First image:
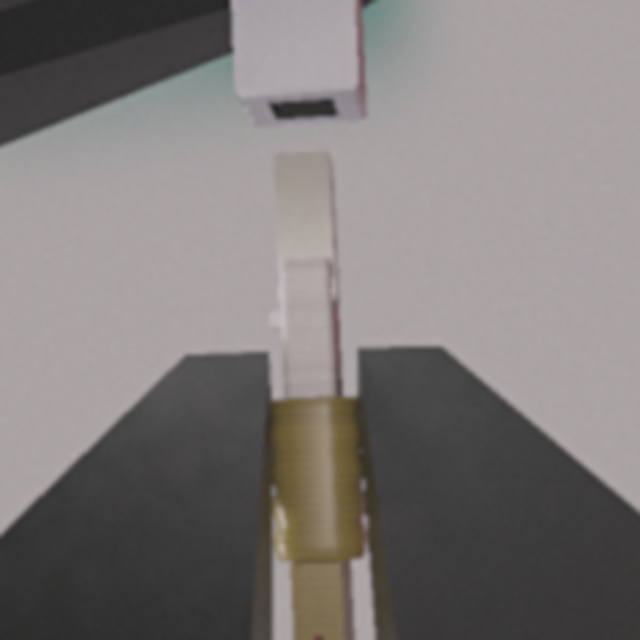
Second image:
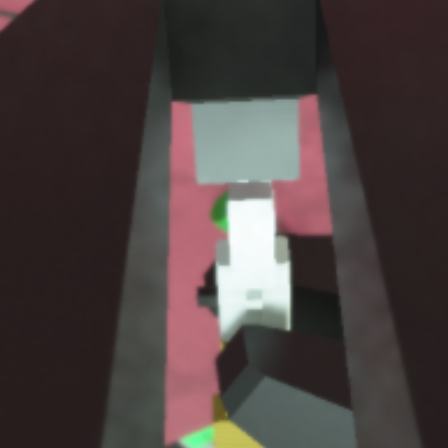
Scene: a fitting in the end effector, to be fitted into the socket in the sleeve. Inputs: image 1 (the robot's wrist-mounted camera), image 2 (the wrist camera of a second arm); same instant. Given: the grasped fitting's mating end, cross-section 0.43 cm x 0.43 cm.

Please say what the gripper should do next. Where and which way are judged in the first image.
It's lined up and straight, so push it straight in.
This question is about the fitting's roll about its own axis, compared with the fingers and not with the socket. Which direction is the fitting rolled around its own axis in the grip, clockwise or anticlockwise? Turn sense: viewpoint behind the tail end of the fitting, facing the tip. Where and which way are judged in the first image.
Anticlockwise
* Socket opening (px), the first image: [304, 109]
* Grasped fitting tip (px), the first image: [304, 159]
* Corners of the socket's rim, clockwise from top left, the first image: [269, 102], [331, 98], [337, 115], [277, 119]
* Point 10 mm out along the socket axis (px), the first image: [309, 234]
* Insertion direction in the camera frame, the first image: [-0.04, -1.00, 0.07]
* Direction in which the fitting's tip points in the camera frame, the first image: [-0.05, -1.00, 0.07]
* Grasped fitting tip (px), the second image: [249, 185]
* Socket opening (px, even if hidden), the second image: [246, 152]
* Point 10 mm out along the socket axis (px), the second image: [250, 231]
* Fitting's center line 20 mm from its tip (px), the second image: [255, 333]
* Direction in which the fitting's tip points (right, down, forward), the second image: [-0.02, -0.88, -0.47]
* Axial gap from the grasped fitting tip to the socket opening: 4.0 mm
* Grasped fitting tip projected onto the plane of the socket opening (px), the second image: [248, 153]
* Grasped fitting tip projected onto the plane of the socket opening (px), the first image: [301, 109]
